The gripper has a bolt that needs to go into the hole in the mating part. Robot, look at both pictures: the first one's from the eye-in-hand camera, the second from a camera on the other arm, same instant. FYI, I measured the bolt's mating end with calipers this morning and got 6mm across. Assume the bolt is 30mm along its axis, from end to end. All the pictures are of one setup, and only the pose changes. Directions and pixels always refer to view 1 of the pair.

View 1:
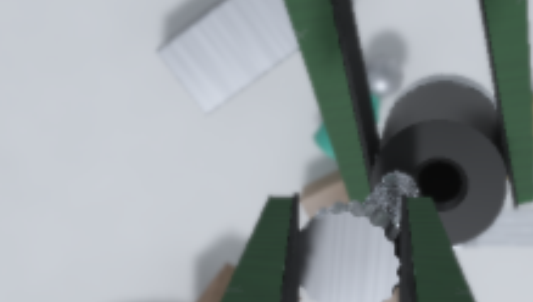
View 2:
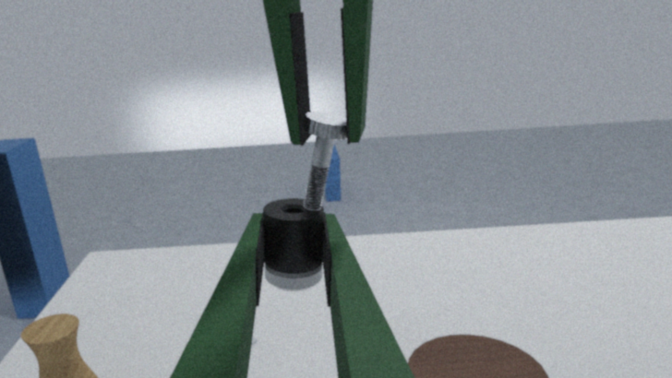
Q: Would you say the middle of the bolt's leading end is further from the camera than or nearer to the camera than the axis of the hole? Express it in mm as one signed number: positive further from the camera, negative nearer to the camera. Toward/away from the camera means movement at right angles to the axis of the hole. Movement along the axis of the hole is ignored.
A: 1.6

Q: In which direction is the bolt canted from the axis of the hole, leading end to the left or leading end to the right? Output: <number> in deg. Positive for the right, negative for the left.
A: 9
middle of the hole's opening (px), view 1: (439, 184)
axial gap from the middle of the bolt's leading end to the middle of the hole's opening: 0.6 mm

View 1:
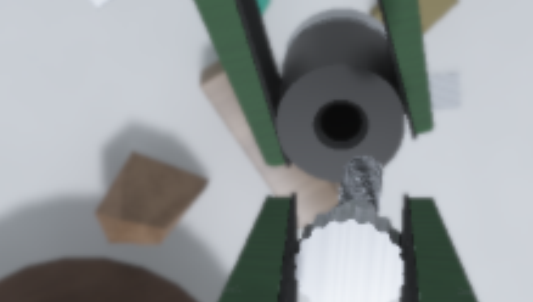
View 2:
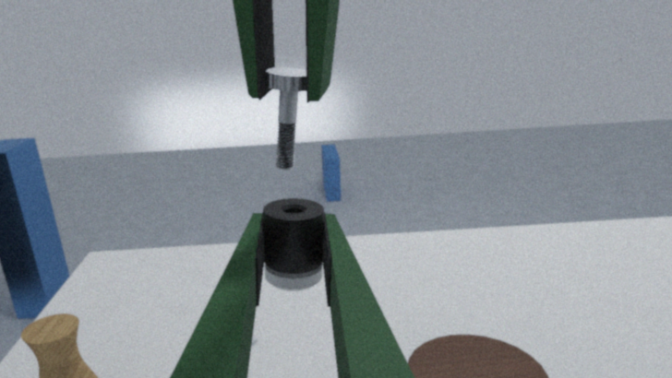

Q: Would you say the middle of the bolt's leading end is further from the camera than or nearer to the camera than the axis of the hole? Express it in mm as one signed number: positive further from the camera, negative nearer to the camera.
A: 1.5

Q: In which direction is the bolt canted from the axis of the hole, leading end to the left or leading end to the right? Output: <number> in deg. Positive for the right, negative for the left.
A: 4
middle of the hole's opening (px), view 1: (340, 125)
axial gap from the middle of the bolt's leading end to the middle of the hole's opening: 13.5 mm

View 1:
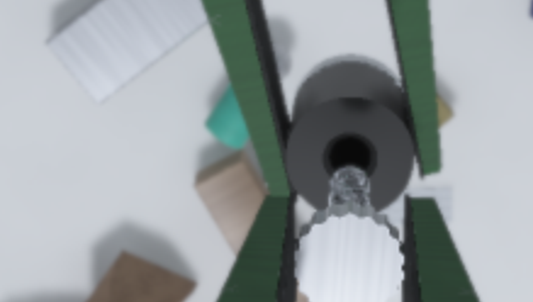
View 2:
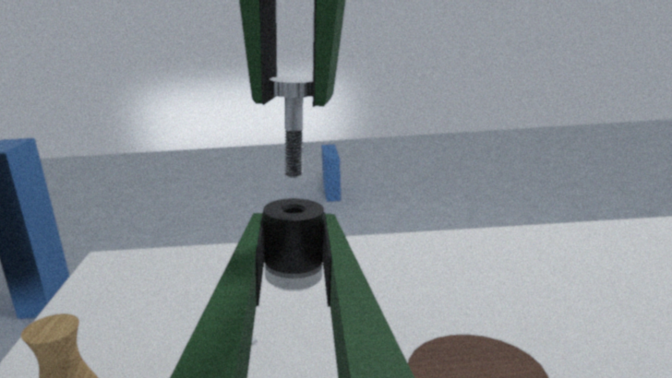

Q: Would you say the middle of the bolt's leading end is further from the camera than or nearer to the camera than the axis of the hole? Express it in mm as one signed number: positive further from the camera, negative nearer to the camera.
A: 0.0

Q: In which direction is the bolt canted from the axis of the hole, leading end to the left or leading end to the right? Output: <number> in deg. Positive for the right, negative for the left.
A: 0
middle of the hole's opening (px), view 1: (350, 159)
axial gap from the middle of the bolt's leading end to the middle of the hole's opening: 11.4 mm
